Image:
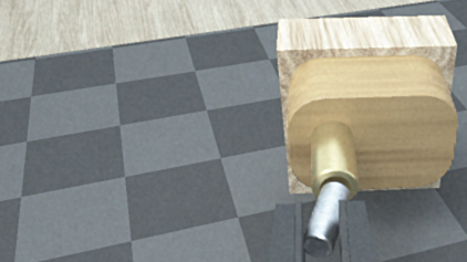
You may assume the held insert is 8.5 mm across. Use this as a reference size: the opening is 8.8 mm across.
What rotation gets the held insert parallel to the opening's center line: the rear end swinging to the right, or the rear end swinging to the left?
right
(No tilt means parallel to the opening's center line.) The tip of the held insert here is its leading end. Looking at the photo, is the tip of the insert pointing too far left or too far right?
It's pointing too far right.
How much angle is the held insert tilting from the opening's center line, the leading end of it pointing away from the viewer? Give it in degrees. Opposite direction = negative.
+1
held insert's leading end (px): (335, 194)
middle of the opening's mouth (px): (335, 188)
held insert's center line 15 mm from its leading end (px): (322, 230)
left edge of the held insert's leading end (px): (321, 192)
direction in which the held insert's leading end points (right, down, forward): [0.19, -0.64, 0.74]
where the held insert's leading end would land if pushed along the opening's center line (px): (335, 188)
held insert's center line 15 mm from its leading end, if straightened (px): (338, 231)
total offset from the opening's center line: 0.1 mm
